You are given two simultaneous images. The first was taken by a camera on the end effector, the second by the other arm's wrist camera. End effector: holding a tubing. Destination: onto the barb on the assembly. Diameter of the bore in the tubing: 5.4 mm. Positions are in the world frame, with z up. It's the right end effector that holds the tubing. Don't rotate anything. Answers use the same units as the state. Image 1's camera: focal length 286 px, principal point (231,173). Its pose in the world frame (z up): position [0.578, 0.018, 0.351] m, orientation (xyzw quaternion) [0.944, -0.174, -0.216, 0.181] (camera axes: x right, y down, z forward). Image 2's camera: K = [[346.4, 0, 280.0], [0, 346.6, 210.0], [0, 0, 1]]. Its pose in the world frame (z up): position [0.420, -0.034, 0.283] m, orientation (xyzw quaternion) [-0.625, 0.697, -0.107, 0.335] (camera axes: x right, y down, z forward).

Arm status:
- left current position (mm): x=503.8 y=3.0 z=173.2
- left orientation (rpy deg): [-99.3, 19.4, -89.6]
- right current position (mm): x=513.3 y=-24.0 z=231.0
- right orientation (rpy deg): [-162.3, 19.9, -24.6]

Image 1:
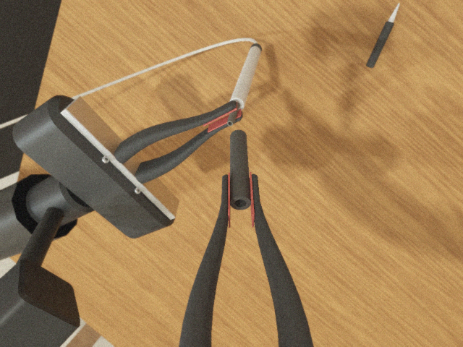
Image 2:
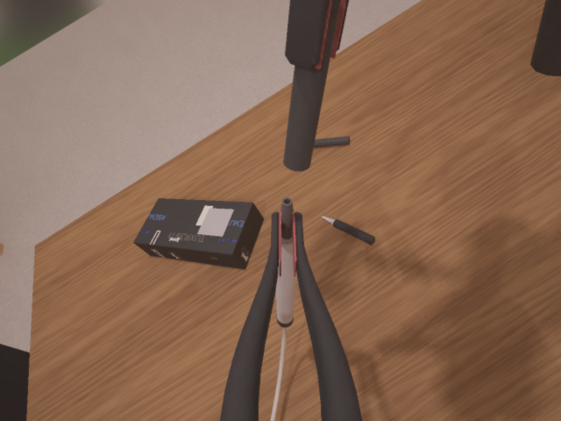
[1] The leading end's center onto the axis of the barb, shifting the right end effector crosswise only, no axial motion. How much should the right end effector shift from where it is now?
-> x=-6.8 y=3.1 z=1.1

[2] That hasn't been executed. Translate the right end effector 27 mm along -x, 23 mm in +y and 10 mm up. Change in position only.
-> x=-27.0 y=23.0 z=10.0

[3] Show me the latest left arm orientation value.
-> [-99.3, 19.4, -89.6]
